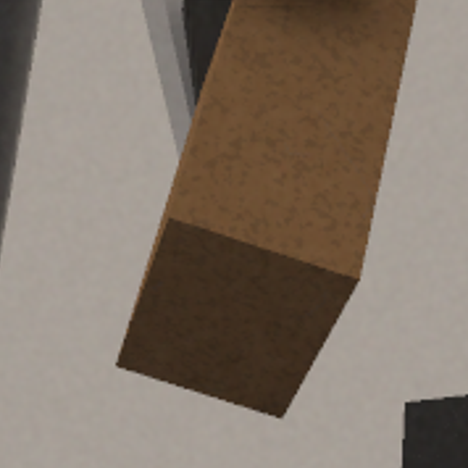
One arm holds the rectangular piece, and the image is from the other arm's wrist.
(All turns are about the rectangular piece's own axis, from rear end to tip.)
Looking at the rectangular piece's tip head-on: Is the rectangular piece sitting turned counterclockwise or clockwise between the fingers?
Clockwise

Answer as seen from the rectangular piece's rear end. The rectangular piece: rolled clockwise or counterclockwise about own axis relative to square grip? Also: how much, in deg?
Counterclockwise, 5.1°
